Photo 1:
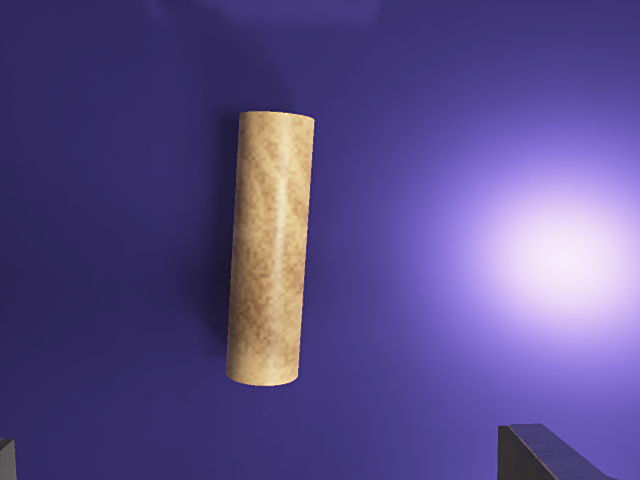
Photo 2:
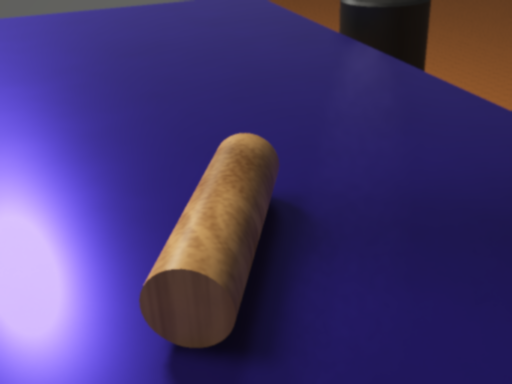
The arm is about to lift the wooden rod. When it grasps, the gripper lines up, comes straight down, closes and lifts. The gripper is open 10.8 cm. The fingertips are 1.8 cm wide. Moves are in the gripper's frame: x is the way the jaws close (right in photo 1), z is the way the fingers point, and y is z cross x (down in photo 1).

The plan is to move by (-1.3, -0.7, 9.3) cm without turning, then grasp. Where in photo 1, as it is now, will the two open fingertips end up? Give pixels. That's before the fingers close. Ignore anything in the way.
(104, 337) and (381, 332)

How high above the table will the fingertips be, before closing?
1.3 cm

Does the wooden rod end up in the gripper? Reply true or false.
true
